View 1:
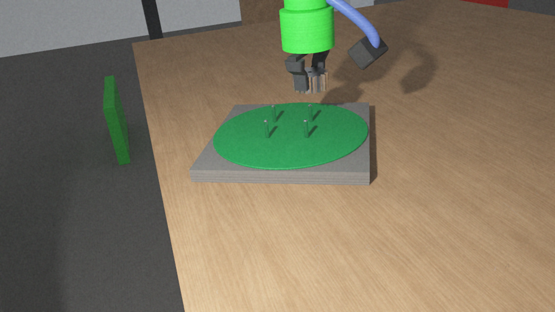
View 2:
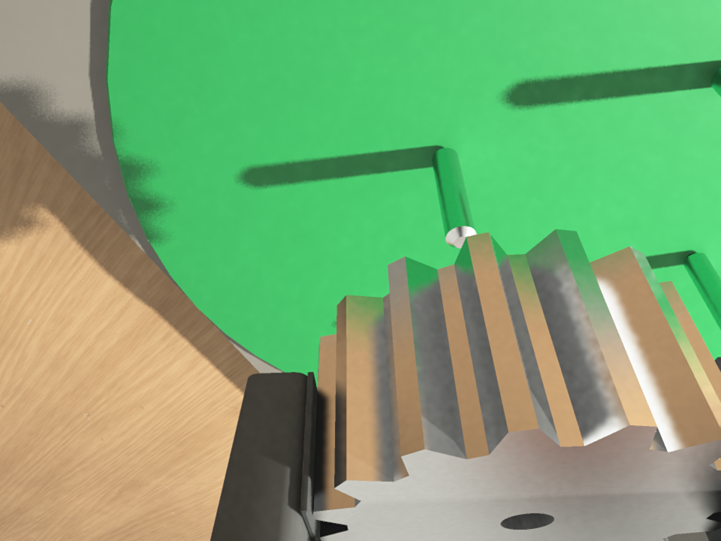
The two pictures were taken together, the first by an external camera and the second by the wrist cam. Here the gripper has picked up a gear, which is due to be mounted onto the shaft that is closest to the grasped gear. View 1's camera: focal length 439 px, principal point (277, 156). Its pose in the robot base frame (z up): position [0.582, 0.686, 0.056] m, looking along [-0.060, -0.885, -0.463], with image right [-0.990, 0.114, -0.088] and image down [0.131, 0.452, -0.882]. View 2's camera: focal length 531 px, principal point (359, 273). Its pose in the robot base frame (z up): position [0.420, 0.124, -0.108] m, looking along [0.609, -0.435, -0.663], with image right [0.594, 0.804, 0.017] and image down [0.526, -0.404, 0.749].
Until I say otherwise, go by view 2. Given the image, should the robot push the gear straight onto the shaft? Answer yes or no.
No. Shift the gear 0.9 mm left and 2.4 mm away from the camera. Then push it straight on.
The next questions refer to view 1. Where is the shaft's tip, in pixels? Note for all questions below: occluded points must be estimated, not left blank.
(310, 104)
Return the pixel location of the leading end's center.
(310, 88)
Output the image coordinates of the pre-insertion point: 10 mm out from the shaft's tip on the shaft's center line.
(309, 98)
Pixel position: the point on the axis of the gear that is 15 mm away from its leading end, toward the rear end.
(310, 77)
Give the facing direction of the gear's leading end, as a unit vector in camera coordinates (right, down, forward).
[0.09, 0.88, 0.46]
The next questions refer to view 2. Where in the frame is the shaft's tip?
(462, 242)
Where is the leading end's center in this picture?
(491, 353)
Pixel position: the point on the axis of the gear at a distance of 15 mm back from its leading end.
(512, 452)
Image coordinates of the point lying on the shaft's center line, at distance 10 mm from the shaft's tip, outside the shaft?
(470, 284)
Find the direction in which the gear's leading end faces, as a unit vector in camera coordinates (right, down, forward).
[-0.02, -0.75, 0.66]
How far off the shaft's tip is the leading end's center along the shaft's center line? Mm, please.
25.6 mm
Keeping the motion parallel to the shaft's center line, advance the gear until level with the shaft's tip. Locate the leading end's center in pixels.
(465, 232)
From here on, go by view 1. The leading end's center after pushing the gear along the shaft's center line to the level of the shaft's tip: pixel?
(311, 105)
